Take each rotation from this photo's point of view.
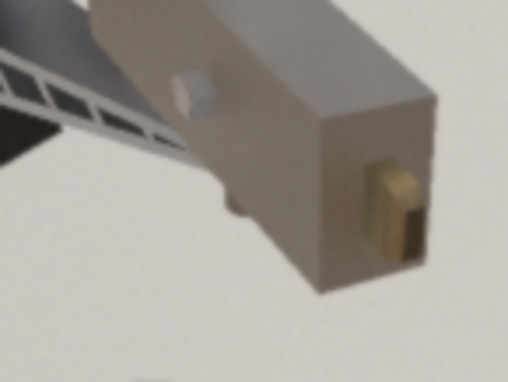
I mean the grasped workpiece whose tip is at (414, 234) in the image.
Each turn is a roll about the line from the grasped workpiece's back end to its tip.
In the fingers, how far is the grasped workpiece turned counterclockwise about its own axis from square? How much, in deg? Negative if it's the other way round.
-17
